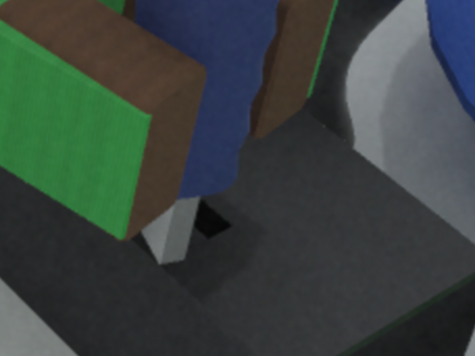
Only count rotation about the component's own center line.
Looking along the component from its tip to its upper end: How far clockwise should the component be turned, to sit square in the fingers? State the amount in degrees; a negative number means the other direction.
+29

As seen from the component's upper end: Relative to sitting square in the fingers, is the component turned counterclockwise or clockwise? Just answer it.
Clockwise
